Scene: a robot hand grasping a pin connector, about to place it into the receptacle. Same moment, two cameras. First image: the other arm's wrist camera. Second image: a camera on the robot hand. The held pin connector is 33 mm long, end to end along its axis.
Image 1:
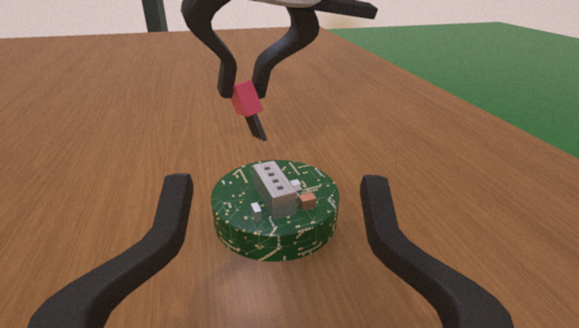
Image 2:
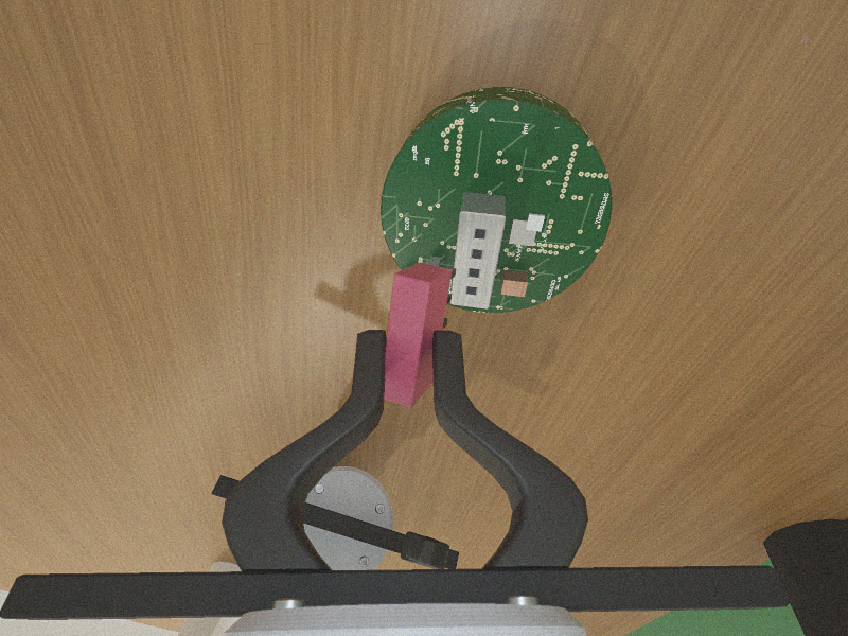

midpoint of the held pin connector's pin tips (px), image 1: (259, 138)
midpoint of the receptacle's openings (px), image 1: (273, 177)
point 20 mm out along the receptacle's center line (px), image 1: (272, 149)
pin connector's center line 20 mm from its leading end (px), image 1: (246, 105)
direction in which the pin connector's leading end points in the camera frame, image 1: [0.35, 0.89, 0.29]
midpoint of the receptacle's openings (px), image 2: (475, 264)
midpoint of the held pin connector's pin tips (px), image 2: (445, 309)
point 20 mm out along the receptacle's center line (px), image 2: (472, 296)
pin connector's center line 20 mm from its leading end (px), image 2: (421, 328)
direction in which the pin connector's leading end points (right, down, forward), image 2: [0.37, -0.28, 0.89]
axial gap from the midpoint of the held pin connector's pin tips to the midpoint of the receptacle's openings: 28.6 mm
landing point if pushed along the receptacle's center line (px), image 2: (454, 261)
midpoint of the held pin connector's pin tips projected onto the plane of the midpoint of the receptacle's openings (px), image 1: (261, 179)

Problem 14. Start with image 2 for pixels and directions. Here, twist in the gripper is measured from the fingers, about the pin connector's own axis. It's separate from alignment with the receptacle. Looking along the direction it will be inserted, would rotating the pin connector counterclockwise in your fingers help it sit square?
Yes

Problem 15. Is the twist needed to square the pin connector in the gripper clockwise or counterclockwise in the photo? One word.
counterclockwise

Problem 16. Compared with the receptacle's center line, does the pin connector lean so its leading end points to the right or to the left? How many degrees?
15° right

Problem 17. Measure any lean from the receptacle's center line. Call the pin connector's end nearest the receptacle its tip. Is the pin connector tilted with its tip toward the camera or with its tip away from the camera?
It's tilted 20° with its tip away from the camera.

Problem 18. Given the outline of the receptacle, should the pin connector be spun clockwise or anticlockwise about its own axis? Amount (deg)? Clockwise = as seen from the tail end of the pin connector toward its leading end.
0°

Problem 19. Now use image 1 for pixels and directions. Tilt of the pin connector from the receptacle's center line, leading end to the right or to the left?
right

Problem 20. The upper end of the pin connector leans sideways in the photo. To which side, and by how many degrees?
Left, 20°

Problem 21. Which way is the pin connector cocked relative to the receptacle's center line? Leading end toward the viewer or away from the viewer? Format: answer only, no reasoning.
toward
